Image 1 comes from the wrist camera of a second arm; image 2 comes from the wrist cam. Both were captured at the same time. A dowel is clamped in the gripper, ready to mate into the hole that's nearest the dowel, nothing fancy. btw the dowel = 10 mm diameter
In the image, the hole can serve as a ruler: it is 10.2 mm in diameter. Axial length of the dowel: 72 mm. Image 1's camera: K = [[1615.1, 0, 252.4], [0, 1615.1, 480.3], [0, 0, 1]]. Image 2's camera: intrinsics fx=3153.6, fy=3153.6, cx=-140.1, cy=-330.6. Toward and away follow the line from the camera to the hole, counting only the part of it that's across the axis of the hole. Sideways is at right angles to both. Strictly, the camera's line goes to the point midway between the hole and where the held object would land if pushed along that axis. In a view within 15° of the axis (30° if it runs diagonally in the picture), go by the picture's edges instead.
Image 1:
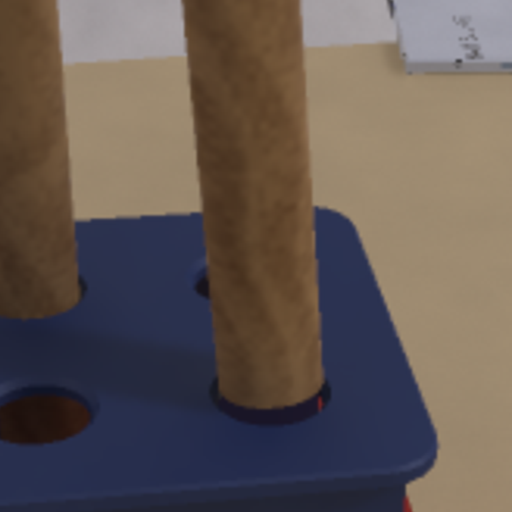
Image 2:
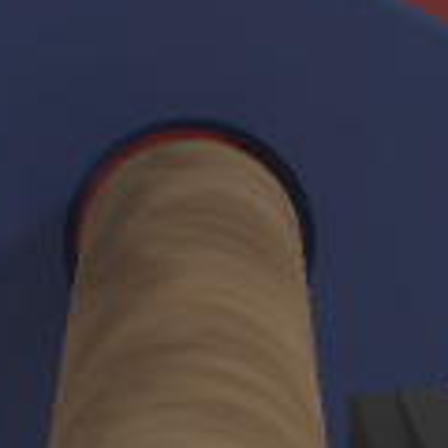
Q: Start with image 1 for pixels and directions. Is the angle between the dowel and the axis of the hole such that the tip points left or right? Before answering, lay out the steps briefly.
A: Tip at (270, 382)
30 mm back along its center line: (247, 74)
If it were straight, that would be at (273, 85)
The difference has a component of 26.8 px left
At about 11.78 px/mm, that's 26.8 / 11.78 = 2.3 mm
Its rear end leans asin(2.3 / 30) = 4° that way, so its tip points right
So: right
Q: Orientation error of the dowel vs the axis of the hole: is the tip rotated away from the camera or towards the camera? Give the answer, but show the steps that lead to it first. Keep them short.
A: If it were straight, the dowel would be seen about 56° from end-on
It's seen about 62° from end-on
Its rear end leans 62 - 56 = 6° away from the camera, so its tip points towards the camera
So: towards
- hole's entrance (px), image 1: (270, 391)
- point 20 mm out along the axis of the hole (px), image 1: (272, 202)
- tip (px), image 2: (191, 247)
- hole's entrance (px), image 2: (189, 243)
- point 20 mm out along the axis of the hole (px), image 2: (246, 364)
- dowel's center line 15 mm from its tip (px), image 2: (189, 338)
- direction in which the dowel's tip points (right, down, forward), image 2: [0.11, -0.07, 0.99]
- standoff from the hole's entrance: 1.0 mm
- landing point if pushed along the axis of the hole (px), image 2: (189, 242)
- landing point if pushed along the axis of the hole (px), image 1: (270, 391)
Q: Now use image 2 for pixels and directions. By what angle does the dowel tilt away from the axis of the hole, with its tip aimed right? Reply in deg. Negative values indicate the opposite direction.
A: 6
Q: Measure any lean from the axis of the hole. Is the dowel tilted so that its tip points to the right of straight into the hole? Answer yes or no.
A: yes
